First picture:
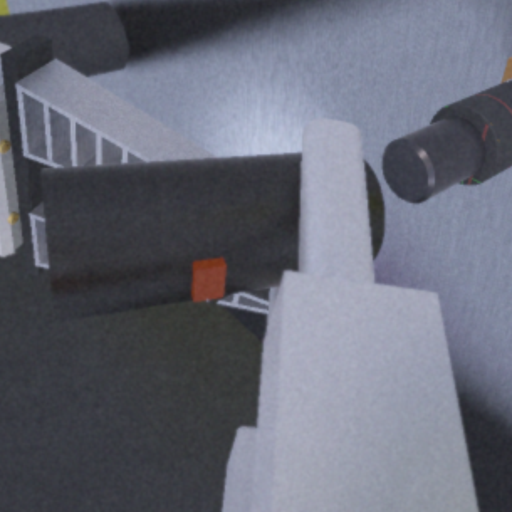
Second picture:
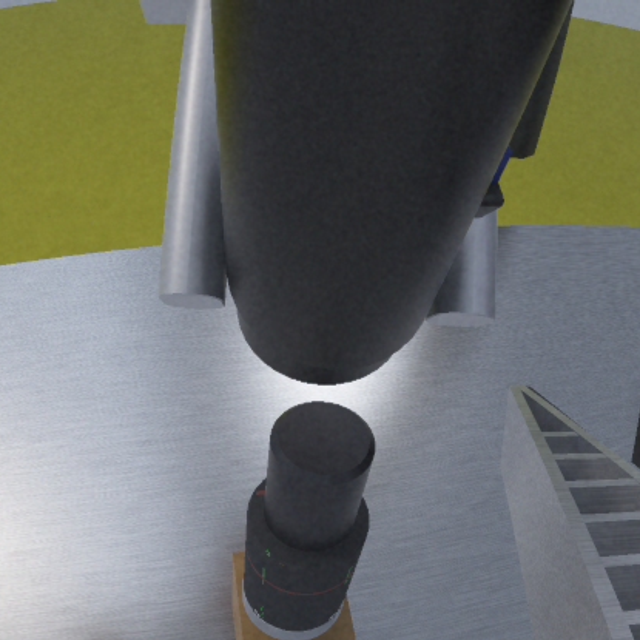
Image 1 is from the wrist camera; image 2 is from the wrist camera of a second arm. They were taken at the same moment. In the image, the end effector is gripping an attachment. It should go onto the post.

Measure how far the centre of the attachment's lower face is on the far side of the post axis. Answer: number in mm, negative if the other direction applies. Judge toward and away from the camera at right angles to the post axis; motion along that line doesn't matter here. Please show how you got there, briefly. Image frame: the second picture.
The second picture: leading end at (322, 307), post at (324, 436)
The first picture: leading end at (358, 210), post at (404, 173)
Let g be the gap along the axis, d the offset away from the second picture's camera, and s the offset to the right in the second picture
s ≈ -4.3 mm
In the second picture it looks 22.7 mm out along the axis: 0.63 g + 0.78 d + 0.02 s = 22.7
In the first picture it looks 16.0 mm out along the axis: 0.71 g - 0.29 d + 0.64 s = 16.0
Solving: g = 28.8 mm, d = 5.9 mm
Answer: 5.9
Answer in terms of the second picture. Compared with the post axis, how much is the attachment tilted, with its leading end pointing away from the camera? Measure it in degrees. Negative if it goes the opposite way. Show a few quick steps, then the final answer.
If it were straight, the attachment would be seen about 50° from end-on
It's seen about 29° from end-on
Its back end leans 50 - 29 = 21° nearer to the camera, so its leading end points further from the camera
Answer: 21
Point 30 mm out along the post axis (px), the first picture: (336, 205)
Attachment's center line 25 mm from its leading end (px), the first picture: (274, 219)
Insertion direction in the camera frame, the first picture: [0.74, -0.34, 0.59]
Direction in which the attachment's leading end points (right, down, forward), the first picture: [0.91, -0.09, 0.40]
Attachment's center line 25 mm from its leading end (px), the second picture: (338, 225)
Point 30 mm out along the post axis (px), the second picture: (344, 328)
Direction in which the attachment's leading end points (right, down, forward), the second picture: [-0.03, 0.34, 0.94]
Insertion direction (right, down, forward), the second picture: [-0.06, 0.64, 0.76]
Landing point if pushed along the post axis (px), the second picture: (307, 411)
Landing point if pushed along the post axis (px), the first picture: (422, 177)
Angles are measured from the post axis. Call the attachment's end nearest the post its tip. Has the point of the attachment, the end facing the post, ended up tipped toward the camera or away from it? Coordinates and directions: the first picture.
Toward the camera
